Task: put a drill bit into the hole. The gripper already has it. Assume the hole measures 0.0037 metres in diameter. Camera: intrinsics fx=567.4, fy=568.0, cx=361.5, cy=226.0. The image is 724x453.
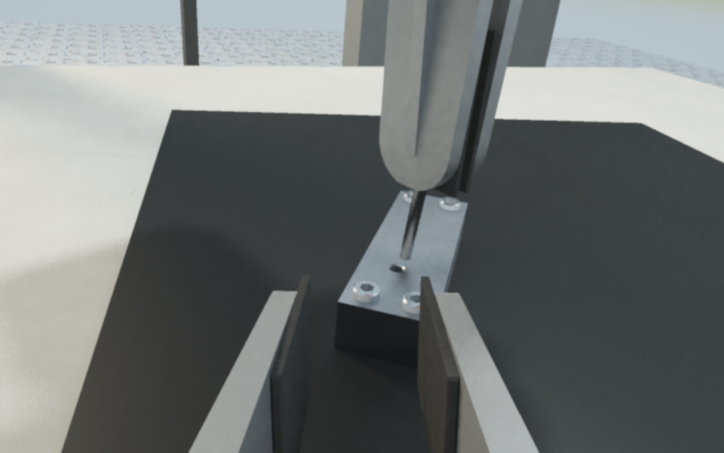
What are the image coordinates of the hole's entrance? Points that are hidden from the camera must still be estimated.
[396, 268]
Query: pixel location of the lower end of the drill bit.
[404, 257]
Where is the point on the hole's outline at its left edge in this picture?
[390, 267]
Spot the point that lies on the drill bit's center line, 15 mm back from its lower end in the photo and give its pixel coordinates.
[416, 209]
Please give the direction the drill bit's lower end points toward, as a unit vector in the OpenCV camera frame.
[-0.15, 0.85, 0.51]
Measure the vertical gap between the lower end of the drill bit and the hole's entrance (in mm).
2.3
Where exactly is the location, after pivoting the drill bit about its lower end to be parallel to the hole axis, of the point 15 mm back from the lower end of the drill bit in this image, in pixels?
[412, 207]
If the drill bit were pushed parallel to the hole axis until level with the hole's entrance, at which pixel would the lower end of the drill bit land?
[403, 265]
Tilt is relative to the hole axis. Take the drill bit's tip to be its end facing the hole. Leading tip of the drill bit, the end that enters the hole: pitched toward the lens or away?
Away
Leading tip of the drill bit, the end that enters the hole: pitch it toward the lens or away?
Toward the lens
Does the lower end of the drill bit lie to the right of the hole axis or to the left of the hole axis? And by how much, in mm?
1.8 mm right
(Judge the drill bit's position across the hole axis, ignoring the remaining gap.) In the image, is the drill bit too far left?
No
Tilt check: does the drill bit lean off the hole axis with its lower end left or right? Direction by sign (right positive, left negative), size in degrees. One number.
-4
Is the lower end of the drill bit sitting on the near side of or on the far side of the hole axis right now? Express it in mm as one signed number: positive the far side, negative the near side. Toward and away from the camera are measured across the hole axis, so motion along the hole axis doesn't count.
2.1
